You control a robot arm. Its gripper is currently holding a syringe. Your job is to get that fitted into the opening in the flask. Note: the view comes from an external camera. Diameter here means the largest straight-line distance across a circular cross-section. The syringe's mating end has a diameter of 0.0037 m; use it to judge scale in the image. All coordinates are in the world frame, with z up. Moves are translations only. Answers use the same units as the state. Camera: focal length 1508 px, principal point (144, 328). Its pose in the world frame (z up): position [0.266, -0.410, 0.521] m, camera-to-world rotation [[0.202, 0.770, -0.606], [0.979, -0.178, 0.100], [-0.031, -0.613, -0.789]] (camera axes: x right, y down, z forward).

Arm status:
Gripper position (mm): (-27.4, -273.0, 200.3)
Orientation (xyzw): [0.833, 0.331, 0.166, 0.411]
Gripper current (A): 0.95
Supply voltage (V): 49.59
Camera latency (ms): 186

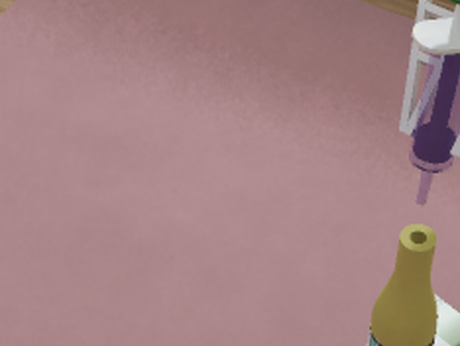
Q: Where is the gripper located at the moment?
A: (-27.4, -273.0, 200.3)
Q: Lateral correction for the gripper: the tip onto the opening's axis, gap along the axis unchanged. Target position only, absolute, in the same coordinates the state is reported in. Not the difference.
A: (-24.9, -273.1, 200.3)
